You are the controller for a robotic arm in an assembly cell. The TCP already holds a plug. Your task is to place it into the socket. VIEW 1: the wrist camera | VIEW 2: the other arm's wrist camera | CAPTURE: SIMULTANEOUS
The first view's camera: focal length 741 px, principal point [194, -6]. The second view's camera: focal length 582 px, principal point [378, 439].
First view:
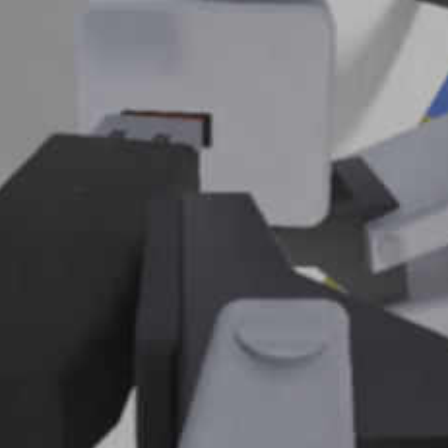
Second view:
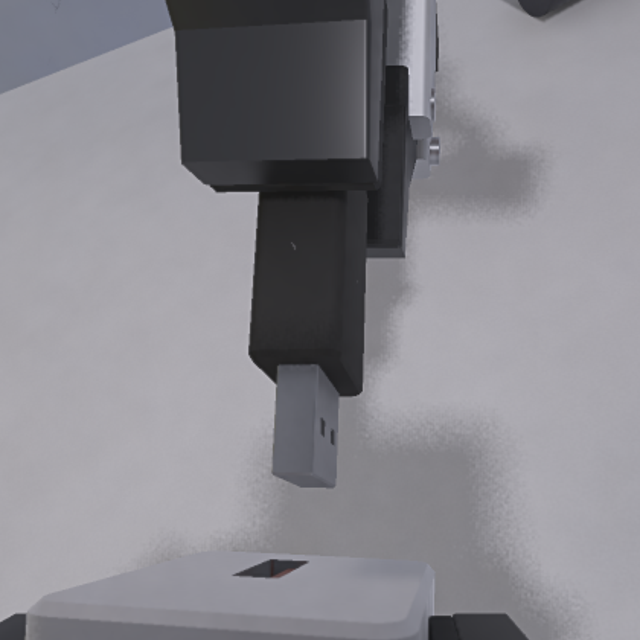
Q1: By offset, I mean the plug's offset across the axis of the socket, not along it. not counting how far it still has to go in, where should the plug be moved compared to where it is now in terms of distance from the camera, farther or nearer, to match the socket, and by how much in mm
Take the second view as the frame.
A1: farther, 1 mm

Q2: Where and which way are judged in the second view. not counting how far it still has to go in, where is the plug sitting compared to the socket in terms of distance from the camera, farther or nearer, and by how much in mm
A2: nearer, 1 mm

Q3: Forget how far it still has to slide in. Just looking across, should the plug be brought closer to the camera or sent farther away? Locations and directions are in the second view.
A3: farther away

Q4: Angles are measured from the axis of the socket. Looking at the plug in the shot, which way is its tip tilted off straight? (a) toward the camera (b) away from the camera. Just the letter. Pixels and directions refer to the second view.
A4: a

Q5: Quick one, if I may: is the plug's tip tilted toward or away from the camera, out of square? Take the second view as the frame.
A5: Toward

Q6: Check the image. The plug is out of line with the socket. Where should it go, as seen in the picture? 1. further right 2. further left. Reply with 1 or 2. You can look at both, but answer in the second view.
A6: 2

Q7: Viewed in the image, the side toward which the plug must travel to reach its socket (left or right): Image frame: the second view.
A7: Left
